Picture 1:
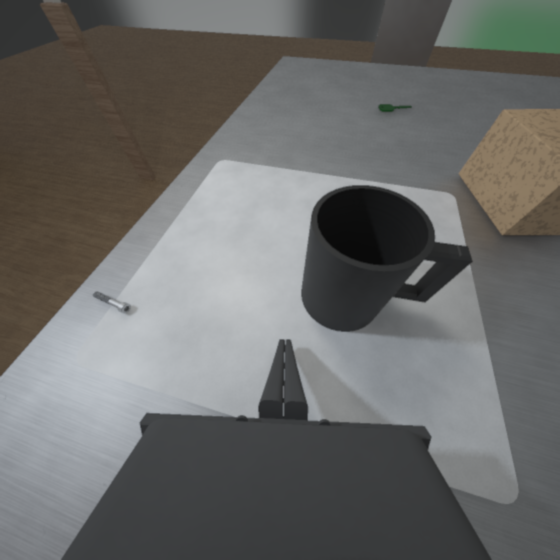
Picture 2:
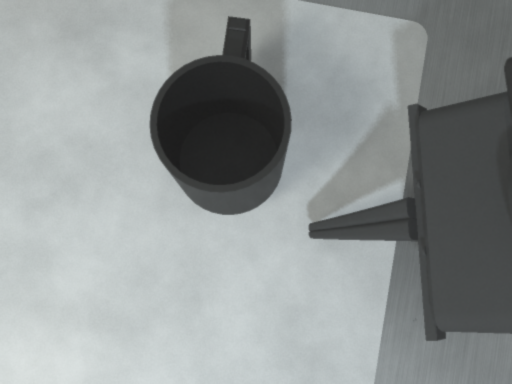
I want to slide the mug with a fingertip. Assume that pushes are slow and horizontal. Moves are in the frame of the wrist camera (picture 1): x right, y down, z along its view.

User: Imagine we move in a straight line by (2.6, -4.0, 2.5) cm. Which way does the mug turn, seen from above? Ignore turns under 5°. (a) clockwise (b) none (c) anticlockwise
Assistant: a

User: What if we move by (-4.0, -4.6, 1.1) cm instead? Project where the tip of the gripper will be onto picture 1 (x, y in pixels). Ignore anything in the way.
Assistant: (234, 281)
